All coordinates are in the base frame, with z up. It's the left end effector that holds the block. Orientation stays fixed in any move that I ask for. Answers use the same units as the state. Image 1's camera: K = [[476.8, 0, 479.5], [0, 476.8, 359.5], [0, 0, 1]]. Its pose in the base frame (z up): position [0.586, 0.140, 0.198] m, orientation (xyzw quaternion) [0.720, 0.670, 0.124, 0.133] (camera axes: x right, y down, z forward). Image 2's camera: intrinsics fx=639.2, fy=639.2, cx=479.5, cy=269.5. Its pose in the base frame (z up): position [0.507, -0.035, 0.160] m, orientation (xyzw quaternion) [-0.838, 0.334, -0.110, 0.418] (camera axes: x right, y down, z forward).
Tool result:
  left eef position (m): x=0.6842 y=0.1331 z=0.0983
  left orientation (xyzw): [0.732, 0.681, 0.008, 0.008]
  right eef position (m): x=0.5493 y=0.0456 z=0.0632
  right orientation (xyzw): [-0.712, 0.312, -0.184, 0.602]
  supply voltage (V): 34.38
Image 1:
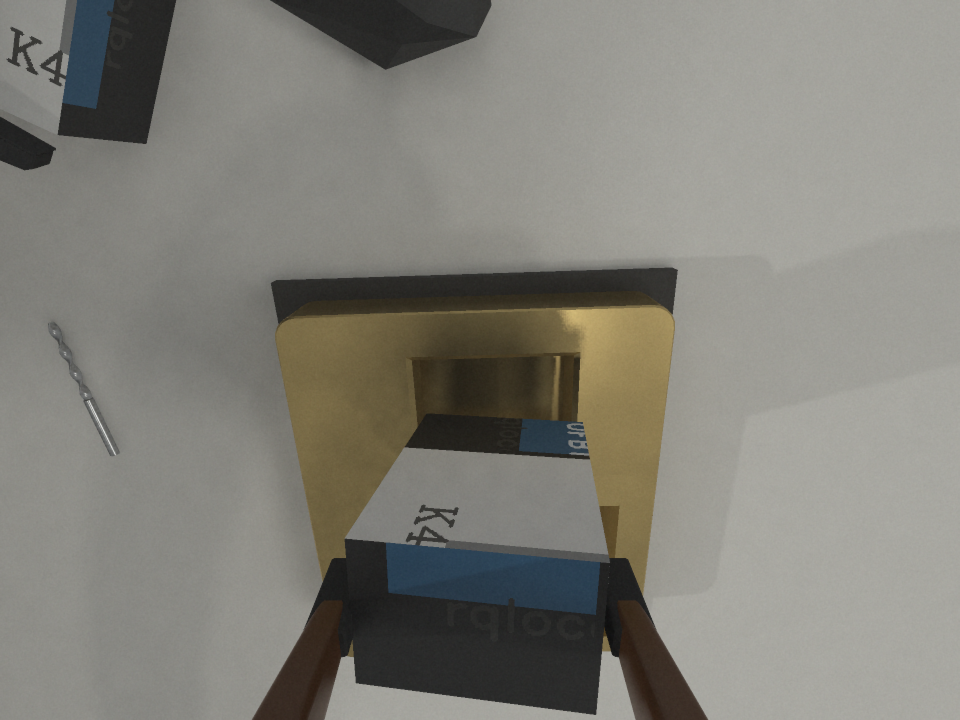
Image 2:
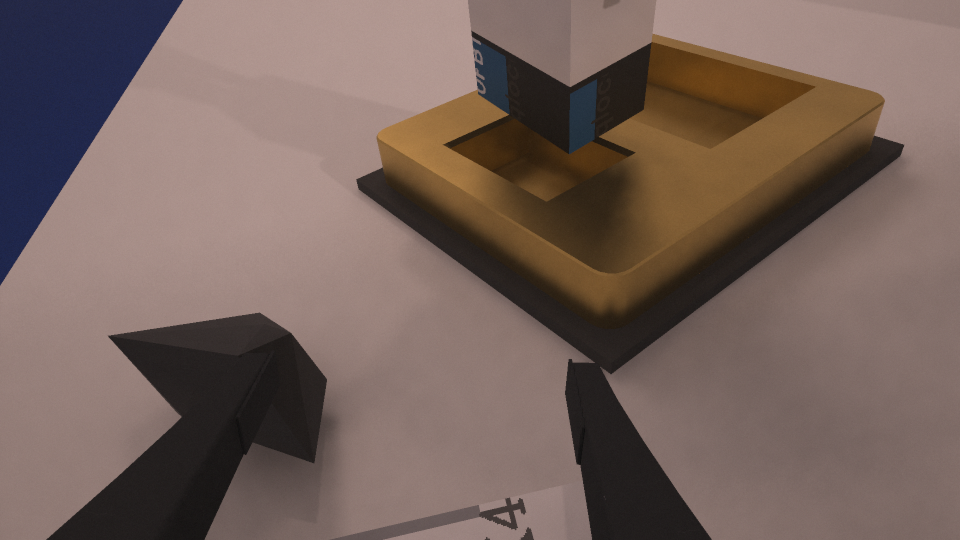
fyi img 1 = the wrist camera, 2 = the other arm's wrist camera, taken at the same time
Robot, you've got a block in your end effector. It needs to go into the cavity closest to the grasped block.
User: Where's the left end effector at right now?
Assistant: x=0.6842 y=0.1331 z=0.0983
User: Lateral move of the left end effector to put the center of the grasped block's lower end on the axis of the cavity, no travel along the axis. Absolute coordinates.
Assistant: x=0.6686 y=0.1315 z=0.0983
